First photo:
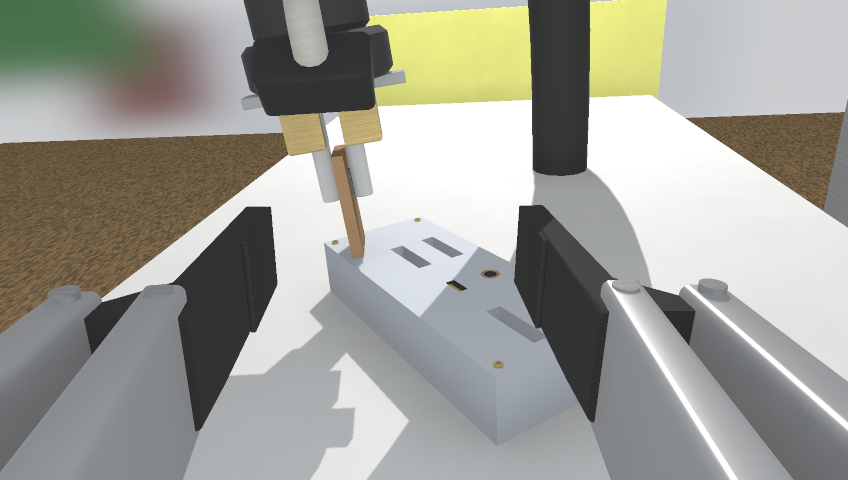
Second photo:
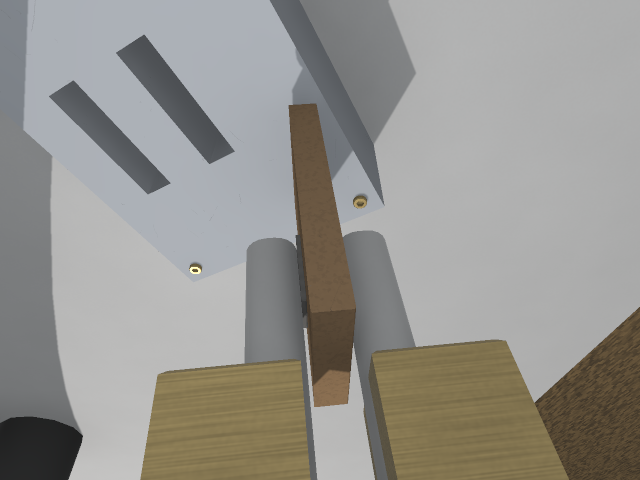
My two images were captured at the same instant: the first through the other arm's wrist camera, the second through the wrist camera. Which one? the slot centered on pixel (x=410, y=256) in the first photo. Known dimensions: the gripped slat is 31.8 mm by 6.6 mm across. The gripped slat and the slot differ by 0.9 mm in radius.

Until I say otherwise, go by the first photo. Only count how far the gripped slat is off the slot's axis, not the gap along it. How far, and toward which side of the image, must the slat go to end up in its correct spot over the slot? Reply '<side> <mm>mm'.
right 29.4mm

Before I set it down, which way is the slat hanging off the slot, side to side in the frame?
Left

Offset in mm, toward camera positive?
-15.2 mm

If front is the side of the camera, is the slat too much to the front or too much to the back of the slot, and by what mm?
Too much to the back, 15.2 mm.

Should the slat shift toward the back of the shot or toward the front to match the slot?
Toward the front

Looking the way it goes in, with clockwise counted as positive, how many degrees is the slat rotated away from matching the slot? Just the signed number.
+27

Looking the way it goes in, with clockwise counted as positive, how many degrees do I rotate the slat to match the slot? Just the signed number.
-27

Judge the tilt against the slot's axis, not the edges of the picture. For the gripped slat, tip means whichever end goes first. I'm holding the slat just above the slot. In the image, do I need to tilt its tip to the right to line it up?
No

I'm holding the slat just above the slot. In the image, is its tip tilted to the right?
Yes

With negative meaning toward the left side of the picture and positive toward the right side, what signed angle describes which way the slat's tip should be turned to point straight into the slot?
-5°

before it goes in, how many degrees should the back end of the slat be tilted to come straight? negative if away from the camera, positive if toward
+2°

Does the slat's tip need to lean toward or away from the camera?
It needs to lean away from the camera.

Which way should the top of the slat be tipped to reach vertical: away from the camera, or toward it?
toward
